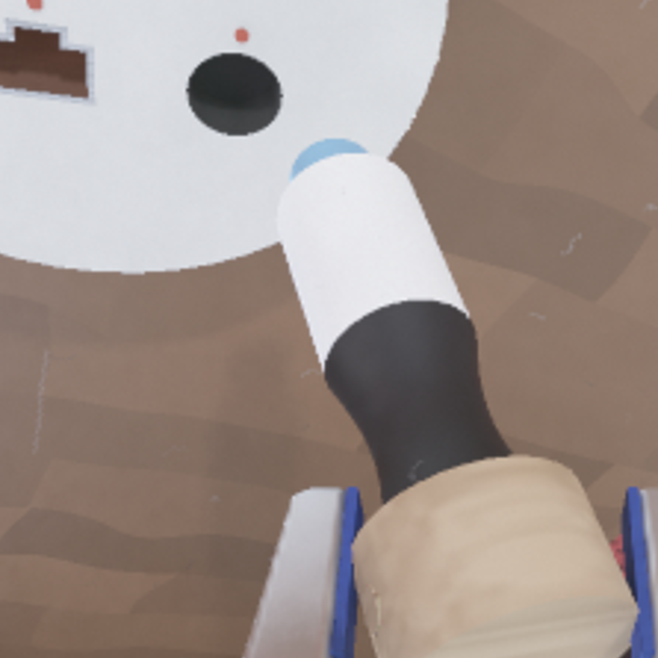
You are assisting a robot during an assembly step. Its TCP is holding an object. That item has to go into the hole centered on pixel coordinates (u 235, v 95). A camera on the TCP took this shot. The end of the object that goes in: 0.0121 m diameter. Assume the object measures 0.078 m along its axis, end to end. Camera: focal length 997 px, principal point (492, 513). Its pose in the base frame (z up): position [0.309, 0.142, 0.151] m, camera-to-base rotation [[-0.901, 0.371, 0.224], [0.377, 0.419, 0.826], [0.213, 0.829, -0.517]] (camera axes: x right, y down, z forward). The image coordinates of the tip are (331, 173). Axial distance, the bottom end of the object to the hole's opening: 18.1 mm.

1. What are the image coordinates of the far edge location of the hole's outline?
(243, 135)
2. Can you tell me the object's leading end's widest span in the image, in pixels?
82 px
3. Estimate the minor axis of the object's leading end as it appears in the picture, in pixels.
67 px
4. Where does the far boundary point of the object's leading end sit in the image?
(335, 206)
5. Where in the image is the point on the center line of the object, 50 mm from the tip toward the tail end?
(437, 450)
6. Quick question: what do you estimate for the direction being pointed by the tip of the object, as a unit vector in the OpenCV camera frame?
[-0.32, -0.81, 0.49]
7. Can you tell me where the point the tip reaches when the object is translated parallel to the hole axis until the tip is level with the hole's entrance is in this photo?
(316, 94)
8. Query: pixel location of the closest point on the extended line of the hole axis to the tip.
(245, 176)
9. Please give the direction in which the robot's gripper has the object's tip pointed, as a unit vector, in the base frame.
[0.10, -0.05, -0.99]
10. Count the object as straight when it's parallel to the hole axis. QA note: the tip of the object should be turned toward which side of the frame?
Right
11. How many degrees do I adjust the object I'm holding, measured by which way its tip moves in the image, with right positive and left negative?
7°
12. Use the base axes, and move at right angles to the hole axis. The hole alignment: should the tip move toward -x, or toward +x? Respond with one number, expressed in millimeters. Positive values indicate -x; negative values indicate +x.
-10.2
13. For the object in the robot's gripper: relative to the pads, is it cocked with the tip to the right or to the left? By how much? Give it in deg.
left, 19 deg
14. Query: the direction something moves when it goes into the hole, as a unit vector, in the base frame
[0.00, 0.00, -1.00]
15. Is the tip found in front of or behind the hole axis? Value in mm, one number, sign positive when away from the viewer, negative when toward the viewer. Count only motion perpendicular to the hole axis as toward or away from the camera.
1.1
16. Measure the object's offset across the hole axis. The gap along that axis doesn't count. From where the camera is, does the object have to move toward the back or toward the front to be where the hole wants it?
front
